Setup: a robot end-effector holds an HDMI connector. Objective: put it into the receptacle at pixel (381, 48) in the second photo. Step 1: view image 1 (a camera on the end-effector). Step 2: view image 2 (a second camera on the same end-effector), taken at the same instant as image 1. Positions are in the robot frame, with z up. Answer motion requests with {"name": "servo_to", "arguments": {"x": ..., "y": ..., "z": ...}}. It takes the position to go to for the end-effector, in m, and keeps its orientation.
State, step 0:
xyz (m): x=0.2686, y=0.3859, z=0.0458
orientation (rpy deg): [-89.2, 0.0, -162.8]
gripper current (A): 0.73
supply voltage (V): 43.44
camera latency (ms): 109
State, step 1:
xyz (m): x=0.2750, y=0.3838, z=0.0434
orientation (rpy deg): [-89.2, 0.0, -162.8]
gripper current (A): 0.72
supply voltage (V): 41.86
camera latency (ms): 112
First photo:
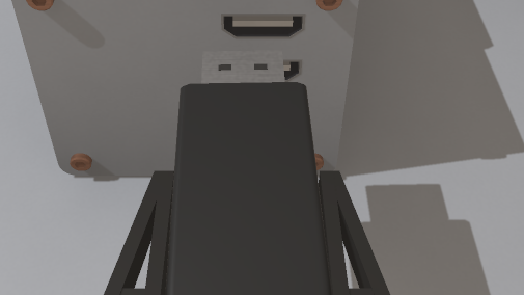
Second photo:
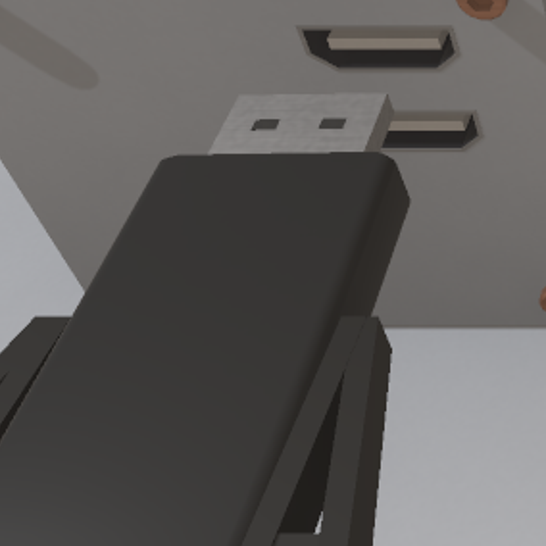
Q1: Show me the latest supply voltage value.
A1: 41.86 V
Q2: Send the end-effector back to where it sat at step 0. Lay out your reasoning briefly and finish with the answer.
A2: Now at x=0.2750, y=0.3838, z=0.0434
Move by x=-0.0064, y=0.0021, z=0.0024
x: 0.2750 - 0.0064 = 0.2686
y: 0.3838 + 0.0021 = 0.3859
z: 0.0434 + 0.0024 = 0.0458
Answer: {"name": "servo_to", "arguments": {"x": 0.2686, "y": 0.3859, "z": 0.0458}}
